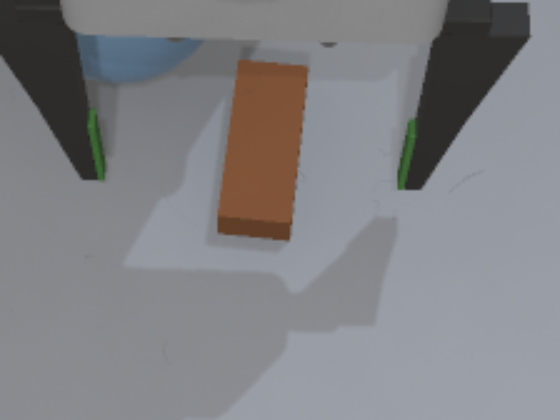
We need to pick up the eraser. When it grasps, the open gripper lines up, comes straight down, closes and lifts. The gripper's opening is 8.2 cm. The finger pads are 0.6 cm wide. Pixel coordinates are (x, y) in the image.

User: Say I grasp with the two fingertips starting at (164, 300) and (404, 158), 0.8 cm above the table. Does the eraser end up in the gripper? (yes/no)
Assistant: no
